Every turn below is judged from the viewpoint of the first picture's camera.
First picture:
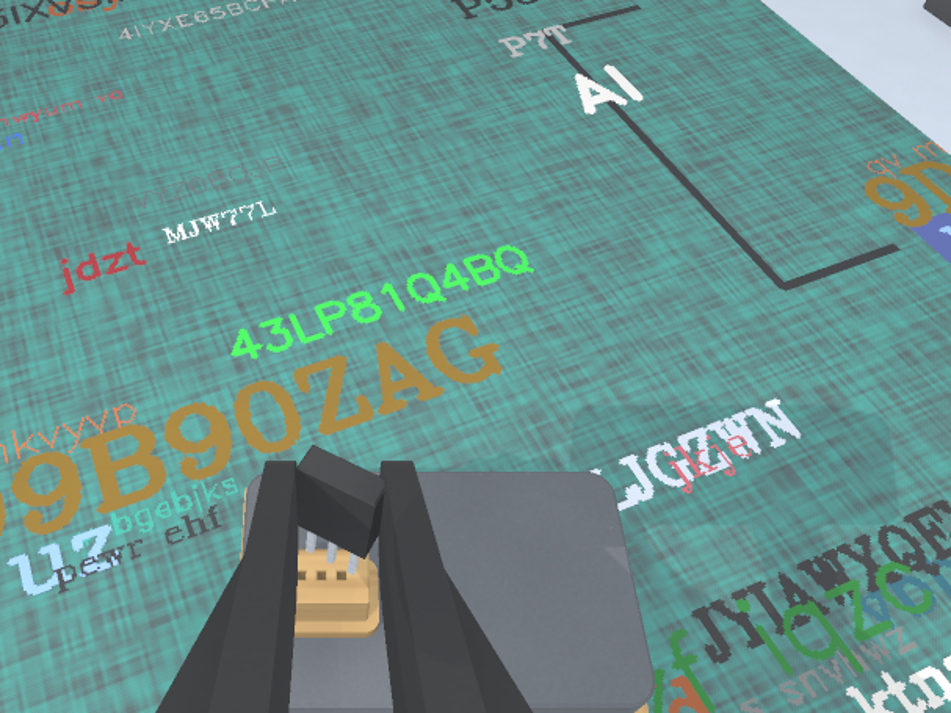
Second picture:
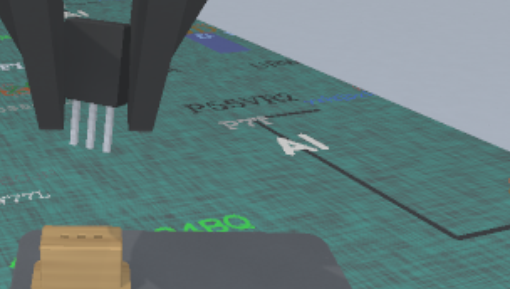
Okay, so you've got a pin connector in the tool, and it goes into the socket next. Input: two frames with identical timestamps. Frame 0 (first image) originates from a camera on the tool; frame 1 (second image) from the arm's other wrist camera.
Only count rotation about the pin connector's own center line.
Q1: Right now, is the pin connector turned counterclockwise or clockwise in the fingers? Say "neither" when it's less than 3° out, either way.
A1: clockwise
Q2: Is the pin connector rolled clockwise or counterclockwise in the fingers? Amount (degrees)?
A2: 28° clockwise
